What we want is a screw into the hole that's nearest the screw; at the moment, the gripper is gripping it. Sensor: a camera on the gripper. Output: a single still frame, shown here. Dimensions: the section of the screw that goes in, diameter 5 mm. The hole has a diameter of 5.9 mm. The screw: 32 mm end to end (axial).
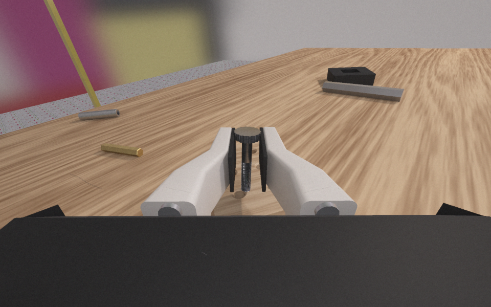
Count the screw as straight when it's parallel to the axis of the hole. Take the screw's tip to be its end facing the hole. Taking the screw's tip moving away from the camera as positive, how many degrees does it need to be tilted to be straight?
5°

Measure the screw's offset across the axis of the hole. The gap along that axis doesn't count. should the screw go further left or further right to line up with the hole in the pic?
further left

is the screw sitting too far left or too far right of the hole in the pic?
too far right

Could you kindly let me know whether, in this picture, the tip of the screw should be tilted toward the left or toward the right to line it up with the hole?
The tip should be tilted toward the right.

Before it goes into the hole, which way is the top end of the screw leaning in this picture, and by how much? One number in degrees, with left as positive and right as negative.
-6°

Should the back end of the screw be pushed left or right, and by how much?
Left, 6°
